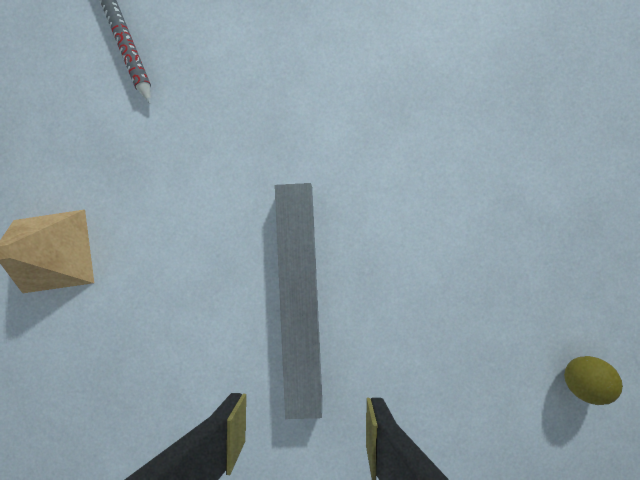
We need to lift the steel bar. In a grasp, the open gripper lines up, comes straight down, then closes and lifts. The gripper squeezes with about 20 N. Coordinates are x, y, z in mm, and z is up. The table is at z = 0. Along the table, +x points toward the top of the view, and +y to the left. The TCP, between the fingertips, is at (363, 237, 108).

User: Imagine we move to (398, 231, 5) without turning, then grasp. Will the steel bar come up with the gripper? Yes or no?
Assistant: No

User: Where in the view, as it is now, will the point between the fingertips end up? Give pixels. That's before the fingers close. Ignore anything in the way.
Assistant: (324, 300)
